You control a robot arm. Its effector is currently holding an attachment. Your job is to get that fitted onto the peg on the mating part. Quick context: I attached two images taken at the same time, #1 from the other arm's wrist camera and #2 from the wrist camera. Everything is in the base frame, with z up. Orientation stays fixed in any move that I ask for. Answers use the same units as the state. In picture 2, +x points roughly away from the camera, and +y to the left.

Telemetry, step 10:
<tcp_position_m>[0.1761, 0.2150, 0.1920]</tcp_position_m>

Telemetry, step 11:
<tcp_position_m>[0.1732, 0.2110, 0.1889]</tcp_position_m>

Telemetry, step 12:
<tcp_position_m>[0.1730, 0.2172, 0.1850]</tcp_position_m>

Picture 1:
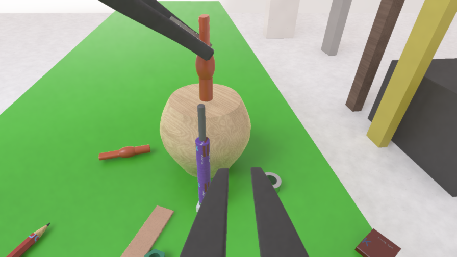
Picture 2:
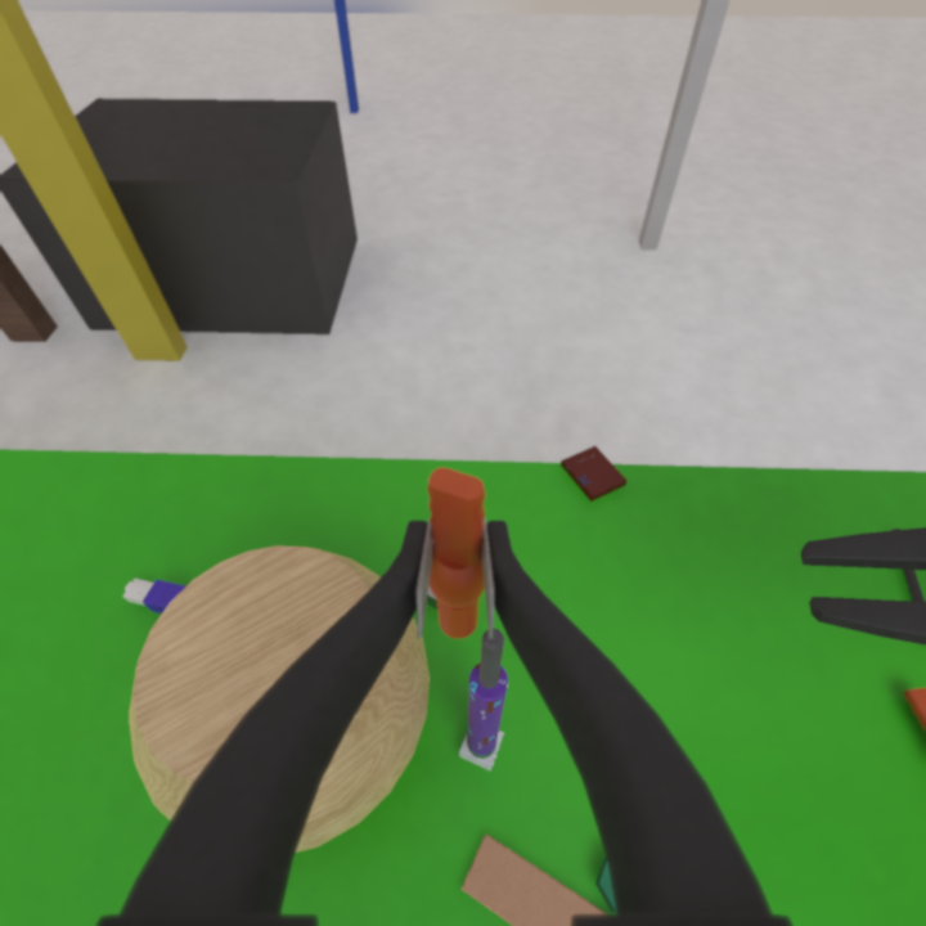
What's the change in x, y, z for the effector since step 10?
[-0.0031, 0.0022, -0.0070]
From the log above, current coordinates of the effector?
[0.1730, 0.2172, 0.1850]
